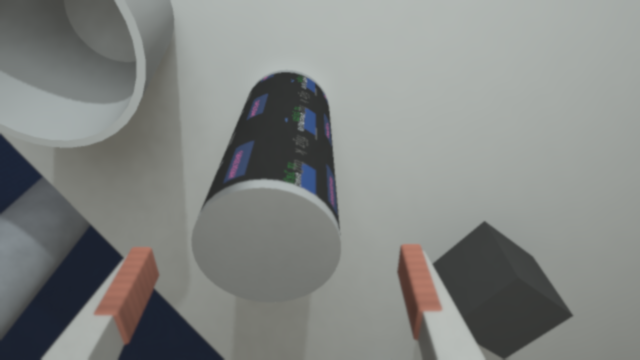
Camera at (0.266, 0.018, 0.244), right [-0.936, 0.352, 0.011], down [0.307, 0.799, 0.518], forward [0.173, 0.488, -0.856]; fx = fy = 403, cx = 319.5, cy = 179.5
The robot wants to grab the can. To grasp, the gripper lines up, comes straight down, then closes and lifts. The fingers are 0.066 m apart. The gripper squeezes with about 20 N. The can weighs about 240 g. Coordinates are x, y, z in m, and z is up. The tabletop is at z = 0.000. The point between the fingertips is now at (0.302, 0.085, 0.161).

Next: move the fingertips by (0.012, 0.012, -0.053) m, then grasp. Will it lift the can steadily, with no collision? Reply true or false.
true
